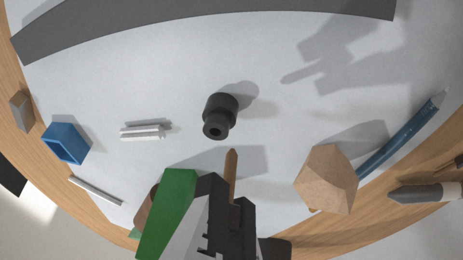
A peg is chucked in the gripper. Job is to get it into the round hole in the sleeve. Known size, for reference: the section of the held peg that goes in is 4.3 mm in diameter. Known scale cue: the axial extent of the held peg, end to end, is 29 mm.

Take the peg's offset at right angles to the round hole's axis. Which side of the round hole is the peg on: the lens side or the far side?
the lens side
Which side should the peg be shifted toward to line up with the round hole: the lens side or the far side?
the far side
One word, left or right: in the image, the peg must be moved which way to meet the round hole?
left
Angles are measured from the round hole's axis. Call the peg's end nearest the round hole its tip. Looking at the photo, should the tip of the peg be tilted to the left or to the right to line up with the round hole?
To the right.
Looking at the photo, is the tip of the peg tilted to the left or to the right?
To the left.
